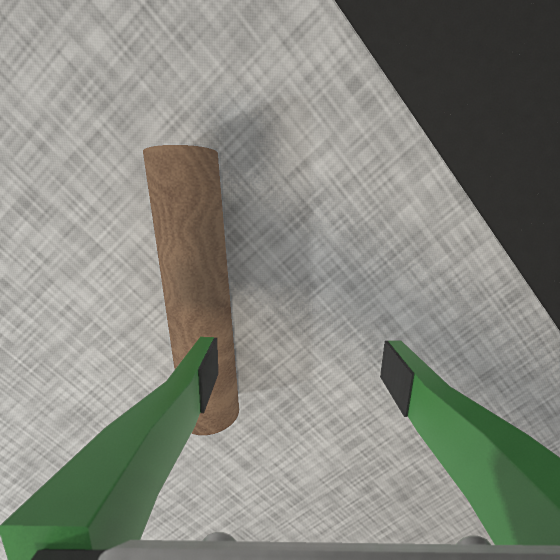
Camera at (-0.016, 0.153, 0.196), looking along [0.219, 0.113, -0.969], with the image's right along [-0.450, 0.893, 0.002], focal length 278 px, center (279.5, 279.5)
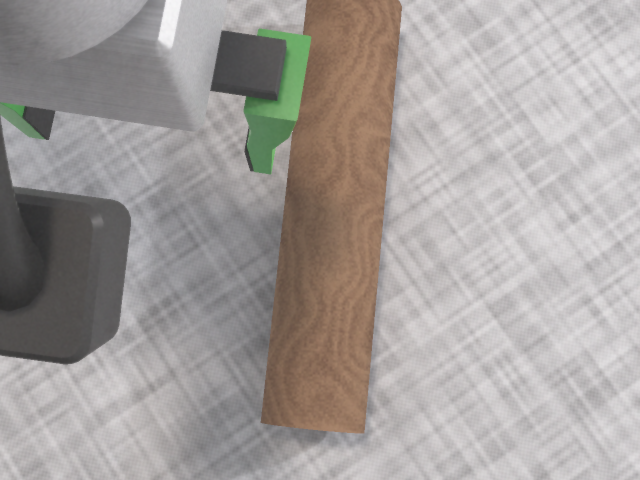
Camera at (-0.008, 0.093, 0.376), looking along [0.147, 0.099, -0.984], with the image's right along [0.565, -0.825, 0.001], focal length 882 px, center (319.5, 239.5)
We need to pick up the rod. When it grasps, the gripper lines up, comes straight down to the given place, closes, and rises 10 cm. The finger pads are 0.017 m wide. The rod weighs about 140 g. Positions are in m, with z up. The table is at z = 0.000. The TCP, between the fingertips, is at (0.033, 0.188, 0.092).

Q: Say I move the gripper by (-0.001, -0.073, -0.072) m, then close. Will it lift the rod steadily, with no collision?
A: Yes
